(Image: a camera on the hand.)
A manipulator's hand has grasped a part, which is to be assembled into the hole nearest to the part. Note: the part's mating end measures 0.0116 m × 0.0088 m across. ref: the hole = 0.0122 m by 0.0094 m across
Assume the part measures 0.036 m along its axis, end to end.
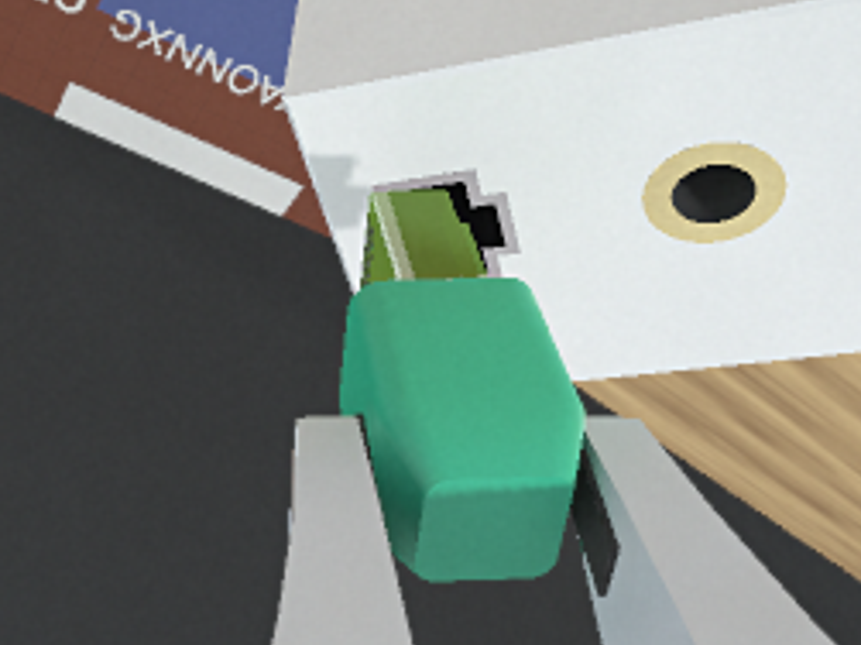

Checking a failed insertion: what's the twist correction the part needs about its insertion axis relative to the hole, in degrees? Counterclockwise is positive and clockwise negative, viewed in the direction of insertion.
20°
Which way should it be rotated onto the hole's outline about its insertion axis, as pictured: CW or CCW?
CCW
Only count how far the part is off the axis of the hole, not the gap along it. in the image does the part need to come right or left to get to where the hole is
right
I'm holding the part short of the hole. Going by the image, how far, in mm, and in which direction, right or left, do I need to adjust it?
3.4 mm, right
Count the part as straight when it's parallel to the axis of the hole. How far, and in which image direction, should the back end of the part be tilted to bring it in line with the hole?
13° to the left
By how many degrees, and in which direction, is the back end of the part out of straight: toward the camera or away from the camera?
12°, toward the camera
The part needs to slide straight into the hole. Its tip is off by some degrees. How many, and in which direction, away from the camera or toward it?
12 degrees, away from the camera.
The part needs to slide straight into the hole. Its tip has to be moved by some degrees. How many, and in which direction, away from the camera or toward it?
12 degrees, toward the camera.
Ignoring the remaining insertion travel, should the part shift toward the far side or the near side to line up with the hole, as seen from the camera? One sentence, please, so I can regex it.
It should shift toward the far side.
